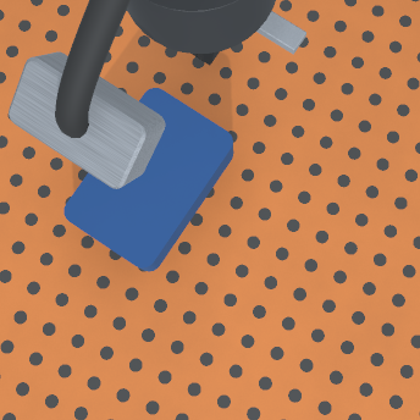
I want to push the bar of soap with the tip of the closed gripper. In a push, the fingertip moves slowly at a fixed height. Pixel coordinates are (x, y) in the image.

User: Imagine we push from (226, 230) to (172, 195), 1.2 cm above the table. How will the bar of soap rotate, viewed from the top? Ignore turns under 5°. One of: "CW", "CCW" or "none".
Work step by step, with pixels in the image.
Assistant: In the image, it goes mostly left.
The center of mass is at (152, 180).
The push's line passes through the center of mass.
Pushing left, through the center of mass, slides it with almost no turn.
Answer: none
